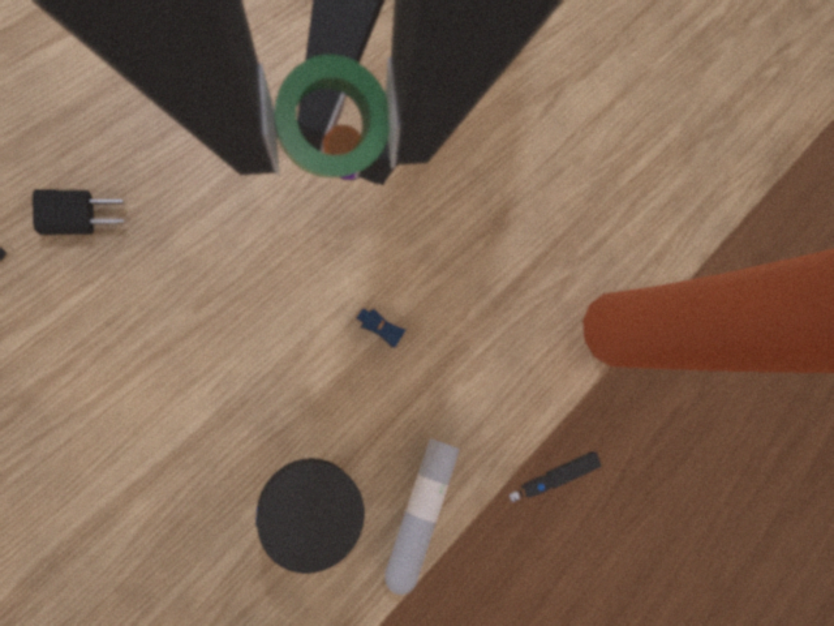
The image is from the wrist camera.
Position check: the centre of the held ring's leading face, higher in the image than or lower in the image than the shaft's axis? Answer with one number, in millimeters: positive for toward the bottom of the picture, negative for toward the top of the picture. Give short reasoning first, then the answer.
Leading end at (328, 124), shaft at (343, 145)
Gap along the axis ≈ 1.7 mm
Pushed straight on, it lands at (328, 125)
Its miss has a component of 20.3 px toward the top of the picture
Scale that way ≈ 4.94 px/mm
Offset = 20.3 / 4.94 = 4.1 mm
Answer: -4.1
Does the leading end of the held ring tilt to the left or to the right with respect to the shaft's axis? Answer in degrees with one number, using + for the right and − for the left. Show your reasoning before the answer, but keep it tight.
Leading end at (328, 124)
10 mm back along its center line: (333, 117)
If it were straight, that would be at (325, 118)
The difference has a component of 7.8 px to the right
At about 5.31 px/mm, that's 7.8 / 5.31 = 1.5 mm
Its tail end leans asin(1.5 / 10) = 9° that way, so its leading end points to the left
Answer: -9
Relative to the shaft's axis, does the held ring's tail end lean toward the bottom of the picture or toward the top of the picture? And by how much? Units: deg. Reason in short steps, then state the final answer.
Leading end at (328, 124)
10 mm back along its center line: (333, 117)
If it were straight, that would be at (325, 118)
The difference has a component of 0.8 px toward the top of the picture
At about 5.51 px/mm, that's 0.8 / 5.51 = 0.1 mm
Its tail end leans asin(0.1 / 10) = 1° that way, so its leading end points toward the bottom of the picture
Answer: 1° up
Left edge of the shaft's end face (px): (328, 145)
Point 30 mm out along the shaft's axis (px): (338, 132)
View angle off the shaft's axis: 4°
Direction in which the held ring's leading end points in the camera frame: [-0.24, -0.19, 0.95]
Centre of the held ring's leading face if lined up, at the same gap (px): (343, 144)
